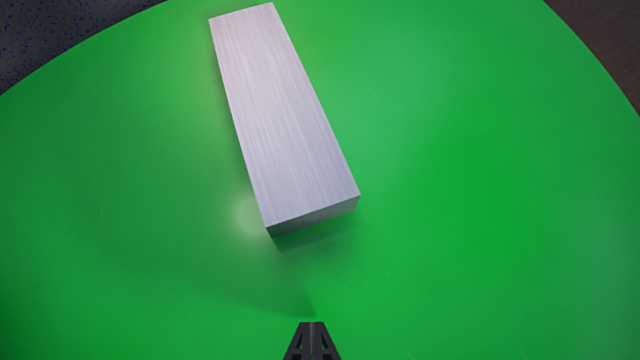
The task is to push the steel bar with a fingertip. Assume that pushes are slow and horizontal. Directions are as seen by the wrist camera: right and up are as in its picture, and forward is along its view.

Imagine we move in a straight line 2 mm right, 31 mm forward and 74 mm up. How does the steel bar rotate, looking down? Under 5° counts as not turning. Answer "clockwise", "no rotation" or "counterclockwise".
counterclockwise
